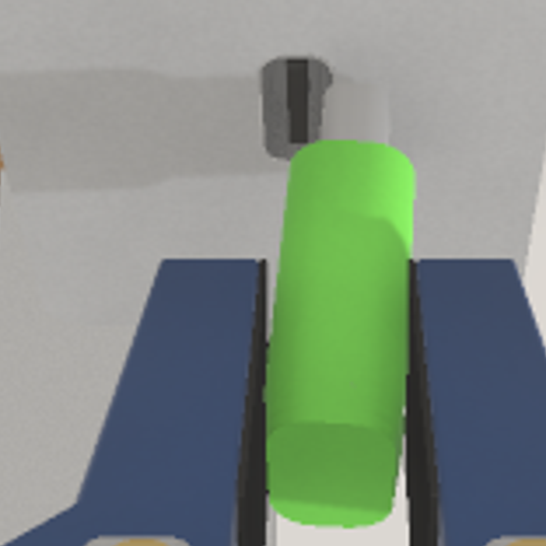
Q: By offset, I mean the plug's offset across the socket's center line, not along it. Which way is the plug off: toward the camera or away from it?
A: Away from the camera, 2 mm.
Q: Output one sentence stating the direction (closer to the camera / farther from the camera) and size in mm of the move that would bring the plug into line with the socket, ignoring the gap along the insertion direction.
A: Move it 2 mm closer to the camera.
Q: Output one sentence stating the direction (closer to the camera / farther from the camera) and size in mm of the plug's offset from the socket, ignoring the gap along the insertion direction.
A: The plug is 2 mm farther from the camera.
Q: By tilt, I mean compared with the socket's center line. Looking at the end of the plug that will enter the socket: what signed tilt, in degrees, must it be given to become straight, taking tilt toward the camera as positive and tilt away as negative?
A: 3°
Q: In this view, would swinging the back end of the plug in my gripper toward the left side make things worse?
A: Yes
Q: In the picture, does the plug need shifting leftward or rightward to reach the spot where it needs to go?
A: It needs shifting leftward.
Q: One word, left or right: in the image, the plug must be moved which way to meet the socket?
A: left
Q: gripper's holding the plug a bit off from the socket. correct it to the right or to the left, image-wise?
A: to the left
